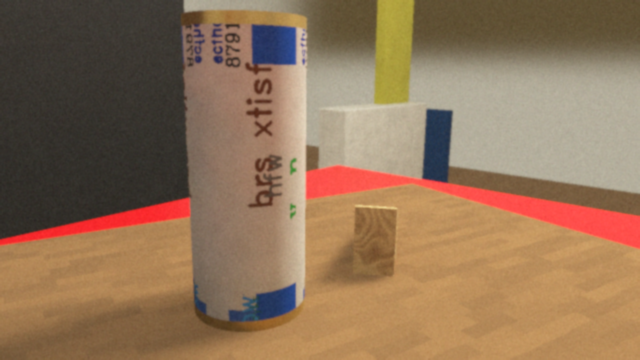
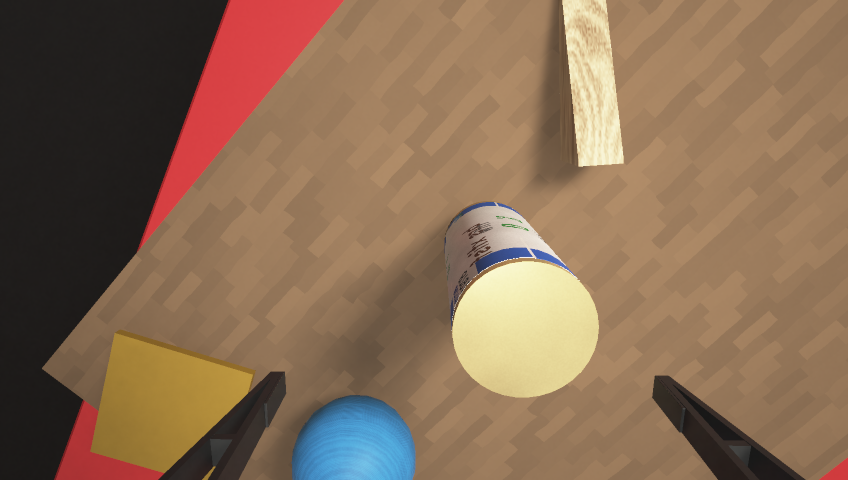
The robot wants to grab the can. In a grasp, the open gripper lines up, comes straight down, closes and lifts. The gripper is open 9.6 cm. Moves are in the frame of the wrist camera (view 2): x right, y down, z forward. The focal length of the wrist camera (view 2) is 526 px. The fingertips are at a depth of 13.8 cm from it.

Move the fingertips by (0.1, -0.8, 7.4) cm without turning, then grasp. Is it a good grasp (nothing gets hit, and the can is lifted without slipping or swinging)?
No

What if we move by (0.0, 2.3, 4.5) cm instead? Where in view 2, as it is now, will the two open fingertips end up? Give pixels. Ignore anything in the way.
(319, 414) and (596, 417)

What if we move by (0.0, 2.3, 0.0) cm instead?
(285, 470) and (653, 475)

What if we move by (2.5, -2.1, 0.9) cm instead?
(384, 300) and (729, 303)
